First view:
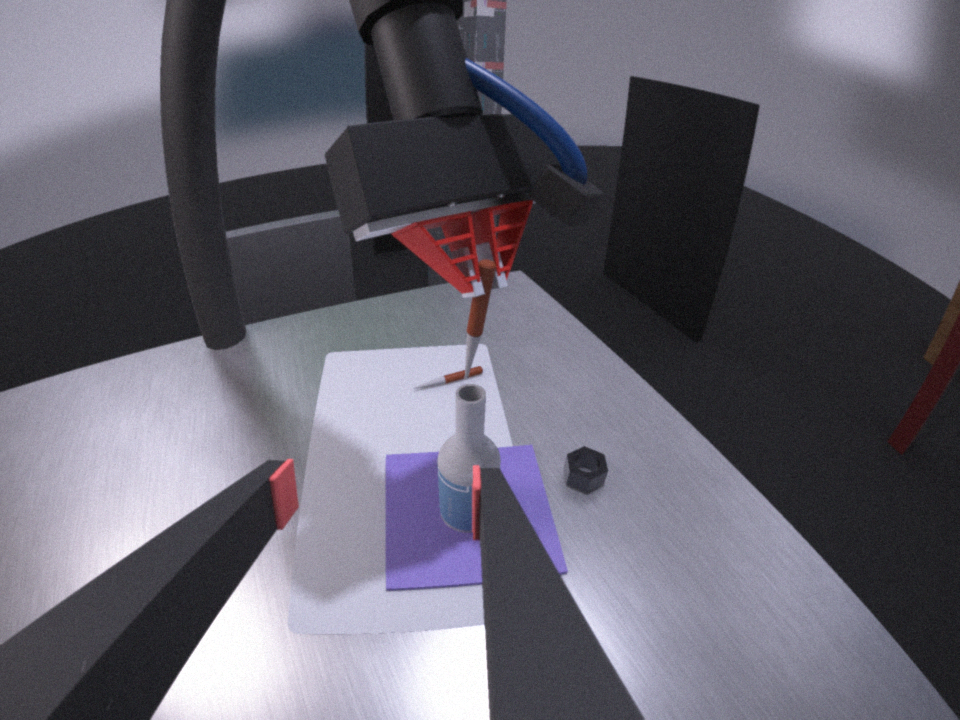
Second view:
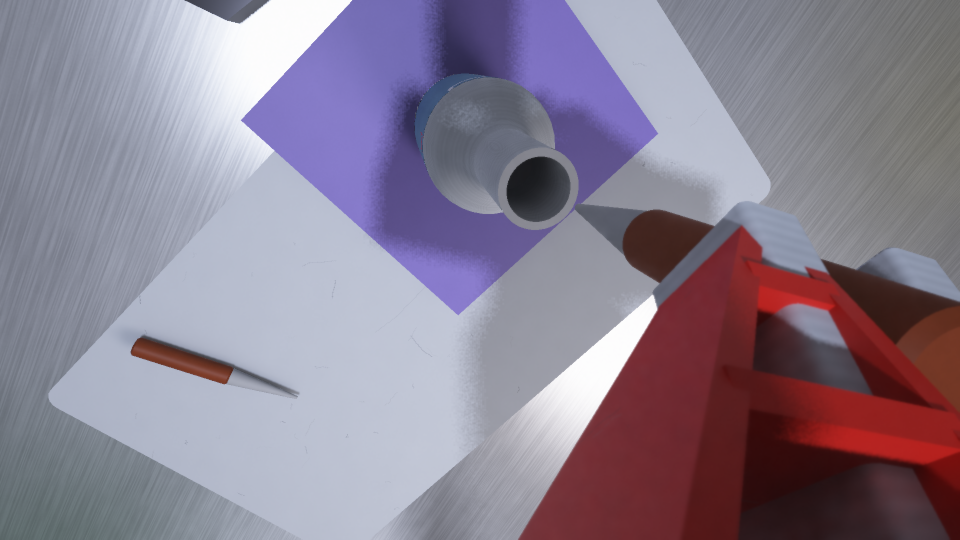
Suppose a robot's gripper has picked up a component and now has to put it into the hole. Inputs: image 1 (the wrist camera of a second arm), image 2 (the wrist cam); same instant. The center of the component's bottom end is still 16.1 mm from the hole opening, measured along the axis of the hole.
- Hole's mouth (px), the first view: [470, 393]
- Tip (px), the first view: [465, 378]
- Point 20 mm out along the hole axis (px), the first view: [471, 371]
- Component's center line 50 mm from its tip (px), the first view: [477, 317]
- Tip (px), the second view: [578, 207]
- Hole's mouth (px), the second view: [538, 190]
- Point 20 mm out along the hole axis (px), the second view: [562, 210]
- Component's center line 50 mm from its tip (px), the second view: [685, 256]
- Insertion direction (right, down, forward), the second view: [-0.17, -0.39, 0.91]
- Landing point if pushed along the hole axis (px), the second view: [557, 191]
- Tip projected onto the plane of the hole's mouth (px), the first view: [465, 396]

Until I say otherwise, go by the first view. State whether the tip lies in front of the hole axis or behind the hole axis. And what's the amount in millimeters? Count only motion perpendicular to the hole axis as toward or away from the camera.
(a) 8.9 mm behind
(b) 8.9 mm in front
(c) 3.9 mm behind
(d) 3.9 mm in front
d

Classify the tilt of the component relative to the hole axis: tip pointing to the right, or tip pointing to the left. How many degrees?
Left, 7°

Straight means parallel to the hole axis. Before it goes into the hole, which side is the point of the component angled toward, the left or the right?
It's angled toward the left.

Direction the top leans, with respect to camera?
Toward the camera.

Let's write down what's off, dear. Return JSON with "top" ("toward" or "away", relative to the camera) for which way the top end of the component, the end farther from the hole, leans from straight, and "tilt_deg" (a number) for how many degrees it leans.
{"top": "toward", "tilt_deg": 2}

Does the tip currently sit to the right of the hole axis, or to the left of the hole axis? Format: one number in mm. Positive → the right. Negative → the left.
-3.6

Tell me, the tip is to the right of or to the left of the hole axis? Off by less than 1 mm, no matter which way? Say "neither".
Left
